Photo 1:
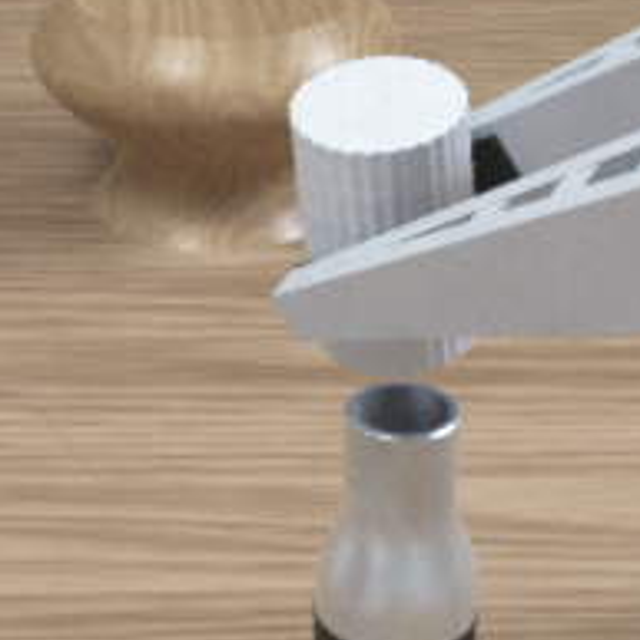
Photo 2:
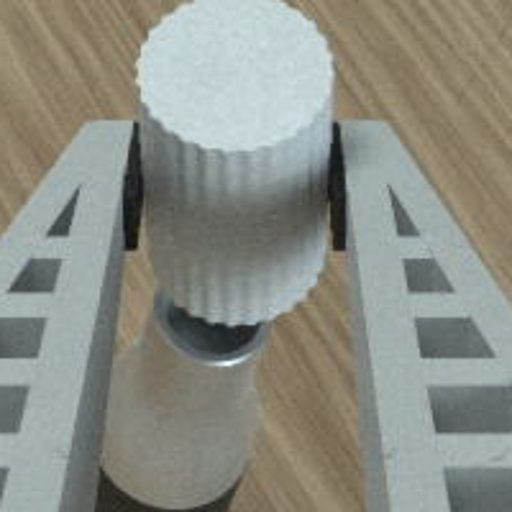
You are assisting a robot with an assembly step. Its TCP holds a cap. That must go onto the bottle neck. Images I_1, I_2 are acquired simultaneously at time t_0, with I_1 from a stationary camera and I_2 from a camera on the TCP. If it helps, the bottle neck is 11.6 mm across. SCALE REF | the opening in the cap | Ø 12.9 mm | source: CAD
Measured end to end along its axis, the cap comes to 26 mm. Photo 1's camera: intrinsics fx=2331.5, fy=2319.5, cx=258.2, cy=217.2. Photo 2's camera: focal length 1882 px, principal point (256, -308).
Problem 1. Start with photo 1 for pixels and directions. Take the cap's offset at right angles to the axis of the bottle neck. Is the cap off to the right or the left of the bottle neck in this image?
The left
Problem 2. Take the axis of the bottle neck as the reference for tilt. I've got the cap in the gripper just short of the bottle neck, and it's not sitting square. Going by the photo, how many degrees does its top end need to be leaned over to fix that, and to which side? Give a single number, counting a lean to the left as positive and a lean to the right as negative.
-5°
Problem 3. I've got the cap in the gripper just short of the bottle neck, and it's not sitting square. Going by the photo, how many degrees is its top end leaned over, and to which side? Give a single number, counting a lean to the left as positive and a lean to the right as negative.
5°
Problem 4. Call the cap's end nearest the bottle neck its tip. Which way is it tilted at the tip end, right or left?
right
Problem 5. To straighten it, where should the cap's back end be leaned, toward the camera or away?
It should be leaned away from the camera.
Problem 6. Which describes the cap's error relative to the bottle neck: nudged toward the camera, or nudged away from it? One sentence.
It's nudged away from the camera.
